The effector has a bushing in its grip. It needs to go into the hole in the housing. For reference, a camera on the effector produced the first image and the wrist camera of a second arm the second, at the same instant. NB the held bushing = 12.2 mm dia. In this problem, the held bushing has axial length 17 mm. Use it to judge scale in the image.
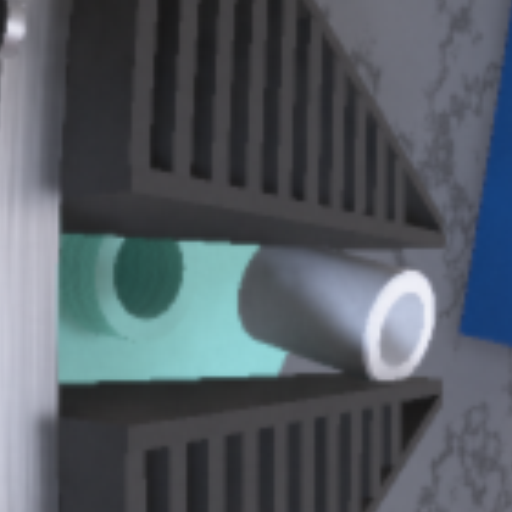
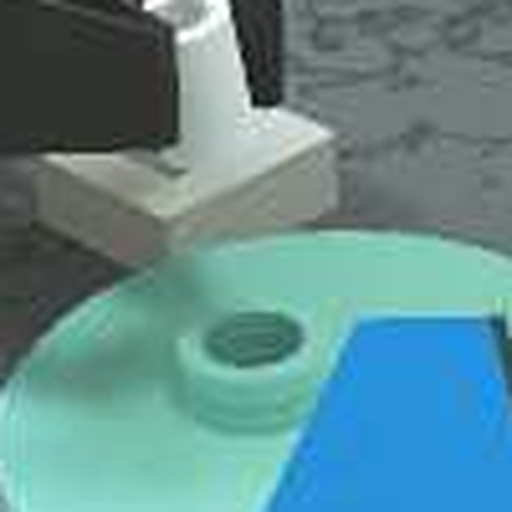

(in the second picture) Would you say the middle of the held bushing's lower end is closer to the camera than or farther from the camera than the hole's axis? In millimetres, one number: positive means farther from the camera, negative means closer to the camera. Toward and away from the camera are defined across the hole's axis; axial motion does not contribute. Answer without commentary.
+3.5
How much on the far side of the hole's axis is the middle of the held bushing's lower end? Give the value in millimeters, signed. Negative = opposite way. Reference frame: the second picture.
+3.5
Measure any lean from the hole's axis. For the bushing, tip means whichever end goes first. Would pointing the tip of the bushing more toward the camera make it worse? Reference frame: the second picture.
No
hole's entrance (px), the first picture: x=149, y=271
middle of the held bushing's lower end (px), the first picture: x=275, y=289
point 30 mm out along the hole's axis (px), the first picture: x=330, y=294
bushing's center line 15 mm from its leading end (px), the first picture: x=383, y=324
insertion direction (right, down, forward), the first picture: [-0.83, -0.12, 0.54]
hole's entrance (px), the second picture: x=253, y=338
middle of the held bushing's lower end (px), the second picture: x=206, y=139
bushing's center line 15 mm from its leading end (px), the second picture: x=180, y=32
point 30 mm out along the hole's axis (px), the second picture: x=229, y=118
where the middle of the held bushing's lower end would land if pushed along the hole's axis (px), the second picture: x=227, y=325
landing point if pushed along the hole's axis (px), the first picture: x=123, y=270
